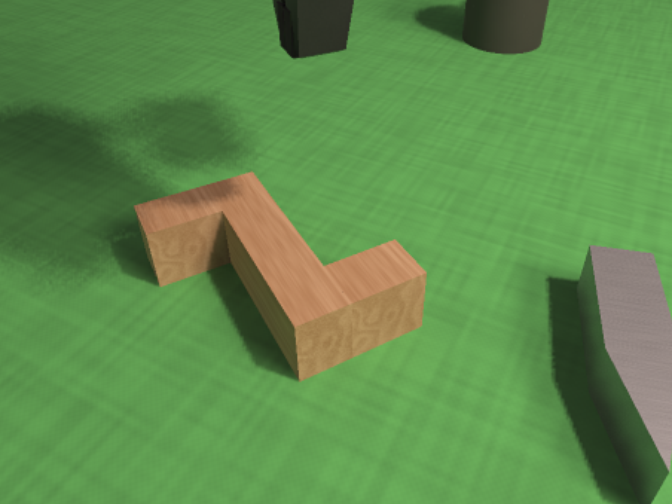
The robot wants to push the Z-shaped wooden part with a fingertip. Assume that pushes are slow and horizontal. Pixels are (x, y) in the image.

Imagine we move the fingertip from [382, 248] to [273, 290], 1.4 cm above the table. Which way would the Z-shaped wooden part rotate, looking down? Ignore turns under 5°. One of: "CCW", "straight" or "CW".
CW
